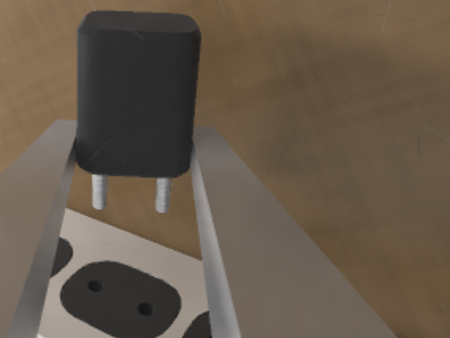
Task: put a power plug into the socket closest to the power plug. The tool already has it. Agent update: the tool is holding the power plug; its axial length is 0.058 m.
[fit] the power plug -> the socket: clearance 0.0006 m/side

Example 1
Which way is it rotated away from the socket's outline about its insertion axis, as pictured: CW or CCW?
CCW

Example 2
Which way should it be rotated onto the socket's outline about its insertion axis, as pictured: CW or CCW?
CW

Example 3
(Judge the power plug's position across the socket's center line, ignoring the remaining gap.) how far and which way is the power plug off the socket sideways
2.1 mm right
